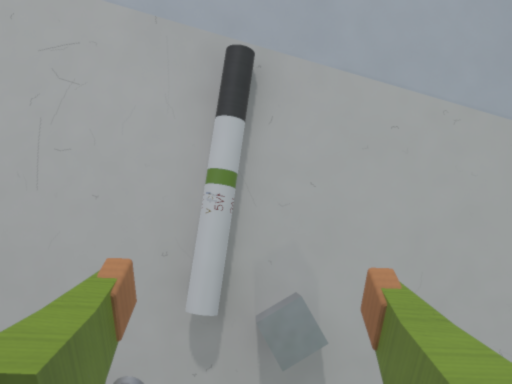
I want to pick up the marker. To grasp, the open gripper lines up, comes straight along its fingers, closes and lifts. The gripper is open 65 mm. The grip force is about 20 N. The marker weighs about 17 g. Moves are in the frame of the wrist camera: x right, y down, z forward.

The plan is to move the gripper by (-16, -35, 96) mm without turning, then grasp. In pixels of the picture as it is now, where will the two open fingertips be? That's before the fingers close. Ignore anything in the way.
(157, 174) and (283, 178)

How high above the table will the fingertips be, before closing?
11 mm

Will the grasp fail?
No.
